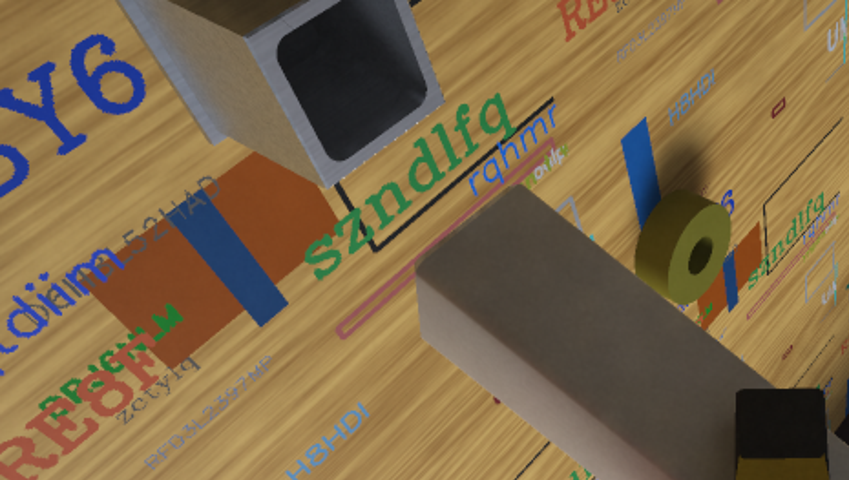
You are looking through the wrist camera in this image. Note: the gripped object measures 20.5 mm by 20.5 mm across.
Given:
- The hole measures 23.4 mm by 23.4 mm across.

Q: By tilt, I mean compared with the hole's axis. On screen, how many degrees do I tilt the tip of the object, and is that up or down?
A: 12°, down
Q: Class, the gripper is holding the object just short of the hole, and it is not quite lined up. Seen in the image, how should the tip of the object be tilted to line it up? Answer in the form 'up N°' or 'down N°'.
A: down 12°
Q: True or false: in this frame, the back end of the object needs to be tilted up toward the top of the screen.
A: True
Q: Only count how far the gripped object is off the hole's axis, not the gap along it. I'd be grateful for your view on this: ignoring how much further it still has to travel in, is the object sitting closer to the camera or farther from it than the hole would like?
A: closer
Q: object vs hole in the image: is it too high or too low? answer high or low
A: low
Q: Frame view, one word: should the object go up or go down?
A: up
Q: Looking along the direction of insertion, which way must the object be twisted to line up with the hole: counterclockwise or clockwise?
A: counterclockwise
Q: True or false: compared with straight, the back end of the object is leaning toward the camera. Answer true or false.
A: false
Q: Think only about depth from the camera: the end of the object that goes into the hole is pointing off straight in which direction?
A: Toward the camera
